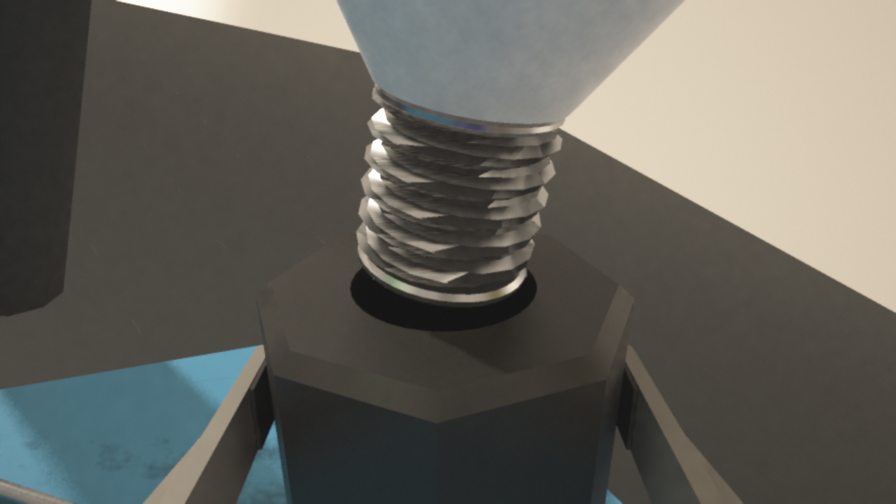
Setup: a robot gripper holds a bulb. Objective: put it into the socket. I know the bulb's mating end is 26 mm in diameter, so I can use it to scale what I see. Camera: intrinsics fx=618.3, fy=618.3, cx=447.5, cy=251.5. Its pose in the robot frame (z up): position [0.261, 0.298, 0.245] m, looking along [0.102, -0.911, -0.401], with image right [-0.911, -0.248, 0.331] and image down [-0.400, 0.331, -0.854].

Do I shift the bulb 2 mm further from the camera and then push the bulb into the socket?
Not yet. That move goes the wrong way. Tilt the bulb's tail end 9.2 degrees to the left and 4.6 degrees further from the camera, pivoting on its leading end. Move the bulb 2 mm nearer to the camera. Then push it straight in.
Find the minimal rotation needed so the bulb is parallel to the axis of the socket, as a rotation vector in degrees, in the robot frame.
[2, 10, -1]
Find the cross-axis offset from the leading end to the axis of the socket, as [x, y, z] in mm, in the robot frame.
[-0.9, 2.1, 0.1]
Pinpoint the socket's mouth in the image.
[443, 282]
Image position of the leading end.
[441, 262]
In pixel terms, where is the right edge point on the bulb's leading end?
[518, 272]
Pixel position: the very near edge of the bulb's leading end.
[440, 306]
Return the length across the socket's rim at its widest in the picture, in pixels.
187
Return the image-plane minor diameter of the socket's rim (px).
86
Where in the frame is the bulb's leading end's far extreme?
[442, 226]
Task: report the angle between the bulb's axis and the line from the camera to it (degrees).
60.3
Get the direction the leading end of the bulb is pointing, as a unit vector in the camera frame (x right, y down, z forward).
[-0.16, 0.86, 0.48]
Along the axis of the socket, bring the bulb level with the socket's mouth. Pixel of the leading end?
[441, 275]
